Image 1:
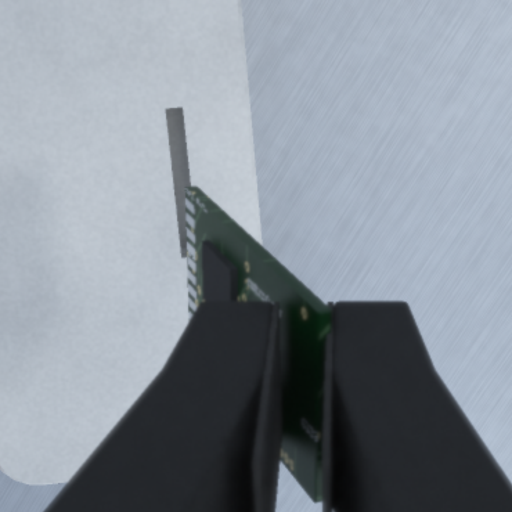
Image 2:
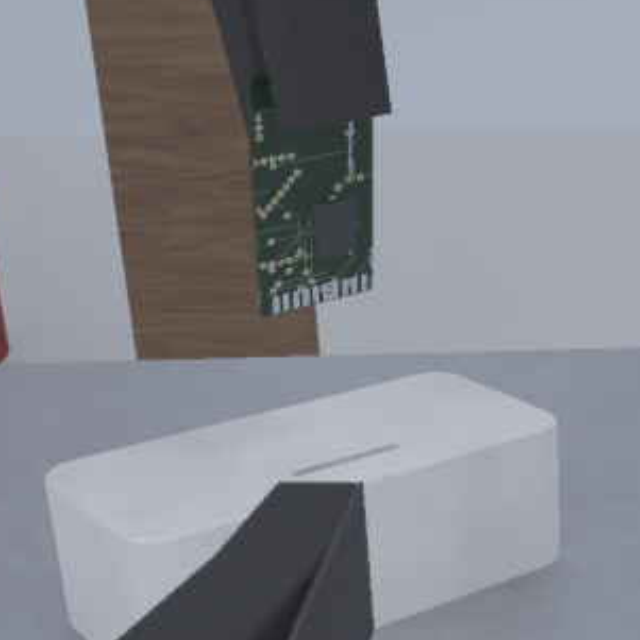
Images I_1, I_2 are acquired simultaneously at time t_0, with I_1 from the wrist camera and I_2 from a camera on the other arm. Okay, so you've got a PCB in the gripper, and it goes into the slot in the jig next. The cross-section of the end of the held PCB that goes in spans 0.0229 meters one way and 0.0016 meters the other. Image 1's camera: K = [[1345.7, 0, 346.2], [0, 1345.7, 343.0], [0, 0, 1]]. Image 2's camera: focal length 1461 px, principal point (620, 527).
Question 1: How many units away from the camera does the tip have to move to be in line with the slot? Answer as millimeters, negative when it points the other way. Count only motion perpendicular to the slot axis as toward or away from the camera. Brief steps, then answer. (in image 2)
Image 2: tip at (316, 301), slot at (347, 459)
Image 1: tip at (192, 267), slot at (182, 184)
Let g be the gap along the axis, d the offset away from image 2's camera, and s the offset to the right in image 2
s ≈ -3.1 mm
In image 2 it looks 29.8 mm out along the axis: 0.93 g + 0.36 d = 29.8
In image 1 it looks 0.4 mm across the axis (right is positive): -0.88 d + 0.47 s = 0.4
Solving: g = 32.9 mm, d = -2.1 mm
So: 2.1
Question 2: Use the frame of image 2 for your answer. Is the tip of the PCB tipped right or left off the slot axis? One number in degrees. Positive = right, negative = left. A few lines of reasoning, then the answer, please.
Tip at (316, 301)
30 mm back along its center line: (312, 153)
If it were straight, that would be at (302, 138)
The difference has a component of 9.4 px right
At about 5.77 px/mm, that's 9.4 / 5.77 = 1.6 mm
Its rear end leans asin(1.6 / 30) = 3° that way, so its tip points left
So: -3
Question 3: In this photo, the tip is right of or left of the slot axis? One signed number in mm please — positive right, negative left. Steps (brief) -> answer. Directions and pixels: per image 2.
Tip at (316, 301), slot at (347, 459)
Gap along the axis ≈ 32.8 mm
Pushed straight in, it lands at (331, 464)
Its miss has a component of 16.2 px left
Scale that way ≈ 5.15 px/mm
Offset = 16.2 / 5.15 = 3.1 mm
So: -3.1
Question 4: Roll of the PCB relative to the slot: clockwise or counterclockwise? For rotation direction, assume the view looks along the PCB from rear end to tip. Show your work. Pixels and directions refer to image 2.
Across its tip, its midline runs from (260, 316) to (371, 288)
Matched to the slot, that would run from (262, 318) to (369, 286)
So it's rolled about 4° clockwise
So: Clockwise
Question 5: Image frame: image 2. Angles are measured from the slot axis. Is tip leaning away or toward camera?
away
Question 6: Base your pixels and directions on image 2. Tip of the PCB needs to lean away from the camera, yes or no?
No
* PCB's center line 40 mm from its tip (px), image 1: (303, 388)
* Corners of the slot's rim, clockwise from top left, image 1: (165, 108), (182, 107), (198, 256), (181, 258)
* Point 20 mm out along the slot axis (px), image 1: (184, 216)
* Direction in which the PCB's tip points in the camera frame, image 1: [-0.40, -0.38, 0.83]
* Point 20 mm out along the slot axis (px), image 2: (339, 362)
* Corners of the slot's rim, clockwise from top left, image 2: (290, 472), (394, 443), (402, 446), (297, 476)
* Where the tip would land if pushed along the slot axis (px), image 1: (186, 207)
